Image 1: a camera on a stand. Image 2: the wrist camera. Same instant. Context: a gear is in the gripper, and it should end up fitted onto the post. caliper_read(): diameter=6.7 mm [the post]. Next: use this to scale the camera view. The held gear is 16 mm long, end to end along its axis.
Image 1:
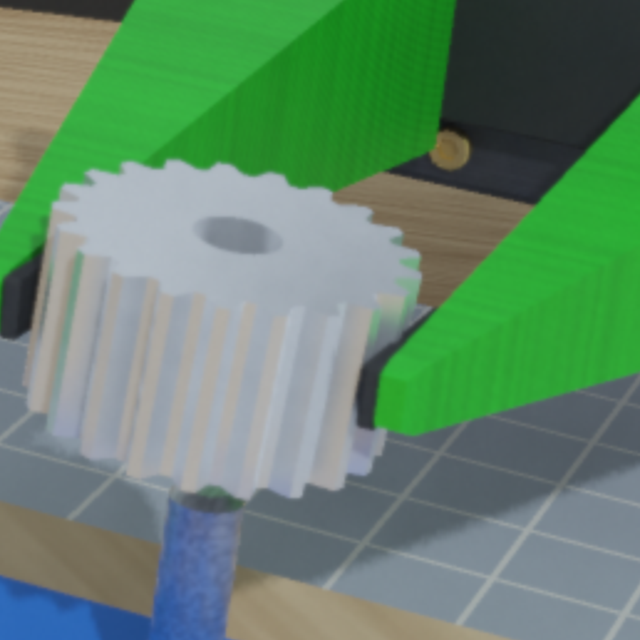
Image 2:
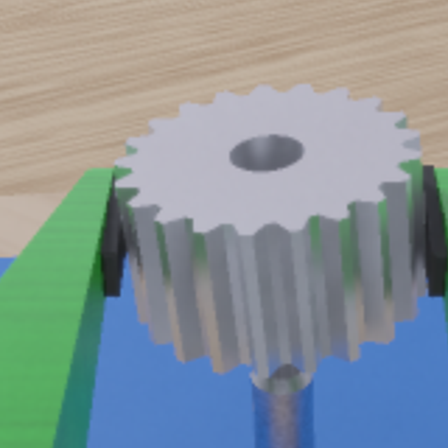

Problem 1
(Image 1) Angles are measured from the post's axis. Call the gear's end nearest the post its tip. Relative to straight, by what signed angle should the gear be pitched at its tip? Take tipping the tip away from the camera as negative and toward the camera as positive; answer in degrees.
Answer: +2°

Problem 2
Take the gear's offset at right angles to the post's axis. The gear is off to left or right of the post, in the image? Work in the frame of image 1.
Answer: Left

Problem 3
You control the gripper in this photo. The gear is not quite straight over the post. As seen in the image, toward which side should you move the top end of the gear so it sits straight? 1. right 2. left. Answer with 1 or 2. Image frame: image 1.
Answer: 2

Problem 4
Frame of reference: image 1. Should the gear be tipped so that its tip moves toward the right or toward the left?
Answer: Its tip should move toward the right.

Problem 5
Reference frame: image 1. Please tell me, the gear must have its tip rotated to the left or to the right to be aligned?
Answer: To the right.

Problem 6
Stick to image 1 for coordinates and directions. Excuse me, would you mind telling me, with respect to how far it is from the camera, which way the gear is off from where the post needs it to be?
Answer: Too near the camera

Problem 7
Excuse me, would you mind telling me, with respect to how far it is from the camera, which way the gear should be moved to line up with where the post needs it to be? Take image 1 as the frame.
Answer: Farther from the camera

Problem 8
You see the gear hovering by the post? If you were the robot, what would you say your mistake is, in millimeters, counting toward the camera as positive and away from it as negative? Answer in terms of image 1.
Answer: +3.0 mm
